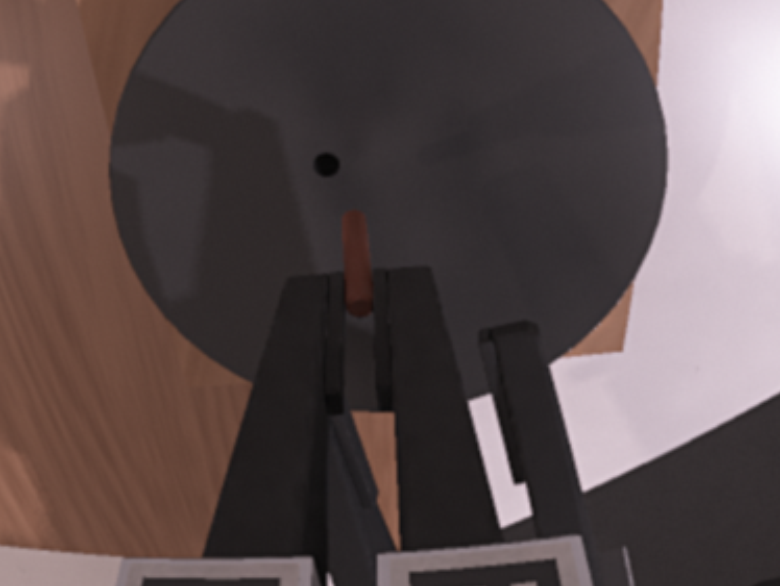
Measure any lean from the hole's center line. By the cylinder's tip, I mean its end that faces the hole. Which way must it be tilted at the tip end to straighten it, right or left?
right
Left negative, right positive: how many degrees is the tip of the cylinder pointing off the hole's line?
-2°
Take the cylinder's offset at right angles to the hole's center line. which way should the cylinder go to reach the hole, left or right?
left
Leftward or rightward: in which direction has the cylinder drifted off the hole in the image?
Rightward
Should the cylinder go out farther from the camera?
No
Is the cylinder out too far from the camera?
Yes
